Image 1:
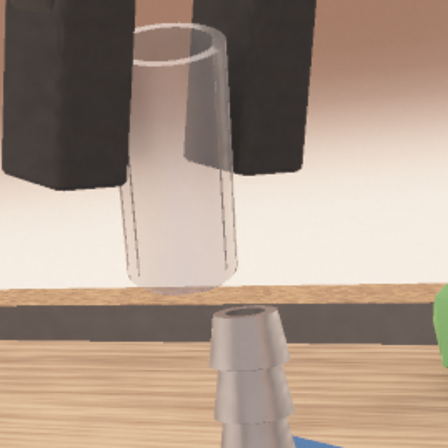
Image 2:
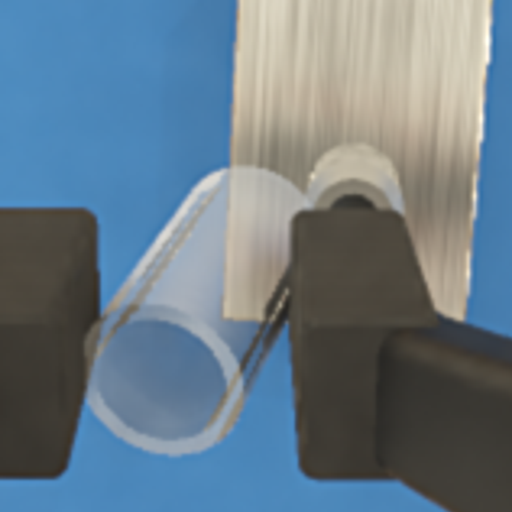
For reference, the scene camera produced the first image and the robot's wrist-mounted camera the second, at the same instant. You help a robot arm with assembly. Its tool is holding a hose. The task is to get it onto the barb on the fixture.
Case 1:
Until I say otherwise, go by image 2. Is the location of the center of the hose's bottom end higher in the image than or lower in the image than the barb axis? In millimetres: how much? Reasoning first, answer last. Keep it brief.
Leading end at (251, 232), barb at (352, 219)
Gap along the axis ≈ 7.2 mm
Pushed straight on, it lands at (256, 222)
Its miss has a component of 2.9 px down in the image
Scale that way ≈ 9.99 px/mm
Offset = 2.9 / 9.99 = 0.3 mm
Final answer: Lower, 0.3 mm

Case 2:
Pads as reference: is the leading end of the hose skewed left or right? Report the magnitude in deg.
Right, 15°

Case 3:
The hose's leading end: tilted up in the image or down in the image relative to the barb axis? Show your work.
Leading end at (251, 232)
20 mm back along its center line: (191, 329)
If it were straight, that would be at (235, 266)
The difference has a component of 65.6 px down in the image
At about 11.87 px/mm, that's 65.6 / 11.87 = 5.5 mm
Its tail end leans asin(5.5 / 20) = 16° that way, so its leading end points up in the image
Final answer: Up

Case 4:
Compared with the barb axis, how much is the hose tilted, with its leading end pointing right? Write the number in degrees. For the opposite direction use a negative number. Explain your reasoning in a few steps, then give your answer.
Leading end at (251, 232)
20 mm back along its center line: (191, 329)
If it were straight, that would be at (235, 266)
The difference has a component of 44.9 px left
At about 12.04 px/mm, that's 44.9 / 12.04 = 3.7 mm
Its tail end leans asin(3.7 / 20) = 11° that way, so its leading end points right
Final answer: +11

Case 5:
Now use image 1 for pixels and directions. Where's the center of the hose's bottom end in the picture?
(182, 269)

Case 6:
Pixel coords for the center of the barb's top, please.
(245, 311)

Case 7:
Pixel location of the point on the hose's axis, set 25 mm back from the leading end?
(168, 76)

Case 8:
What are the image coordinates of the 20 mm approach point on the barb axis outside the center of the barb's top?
(230, 154)

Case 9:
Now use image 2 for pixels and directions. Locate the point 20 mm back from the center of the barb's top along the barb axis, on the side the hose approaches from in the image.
(352, 250)

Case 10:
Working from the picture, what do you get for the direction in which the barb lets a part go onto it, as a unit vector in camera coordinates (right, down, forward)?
[0.06, -0.19, 0.98]

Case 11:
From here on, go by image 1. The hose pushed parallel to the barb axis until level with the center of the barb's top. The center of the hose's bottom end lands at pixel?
(188, 326)

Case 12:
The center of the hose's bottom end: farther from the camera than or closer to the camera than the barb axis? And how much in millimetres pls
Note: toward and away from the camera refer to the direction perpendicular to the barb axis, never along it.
Closer, 6.2 mm
